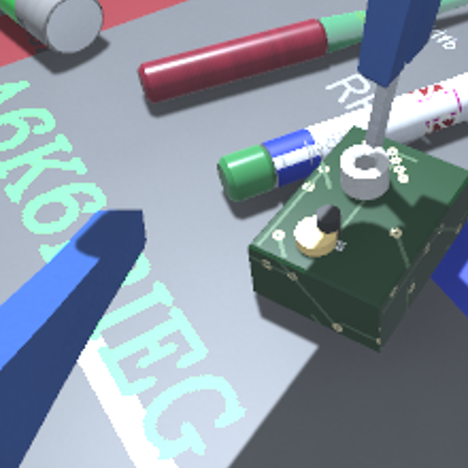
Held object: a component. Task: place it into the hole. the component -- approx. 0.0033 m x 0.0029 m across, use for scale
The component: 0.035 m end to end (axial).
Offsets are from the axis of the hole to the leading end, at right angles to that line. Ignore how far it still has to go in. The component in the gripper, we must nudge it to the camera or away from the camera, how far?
To the camera, 2 mm.
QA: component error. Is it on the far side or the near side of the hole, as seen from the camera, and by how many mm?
Far side, 2 mm
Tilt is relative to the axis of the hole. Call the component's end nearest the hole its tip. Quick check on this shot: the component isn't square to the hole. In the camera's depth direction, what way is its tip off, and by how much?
Away from the camera, 4.1°
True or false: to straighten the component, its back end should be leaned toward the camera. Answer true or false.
false
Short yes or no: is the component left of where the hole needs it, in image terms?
No
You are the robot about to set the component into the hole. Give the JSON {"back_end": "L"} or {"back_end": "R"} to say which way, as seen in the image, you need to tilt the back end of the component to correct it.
{"back_end": "L"}
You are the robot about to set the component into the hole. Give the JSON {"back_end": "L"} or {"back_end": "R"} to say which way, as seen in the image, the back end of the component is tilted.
{"back_end": "R"}
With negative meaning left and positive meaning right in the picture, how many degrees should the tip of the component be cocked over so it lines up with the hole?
8.8°
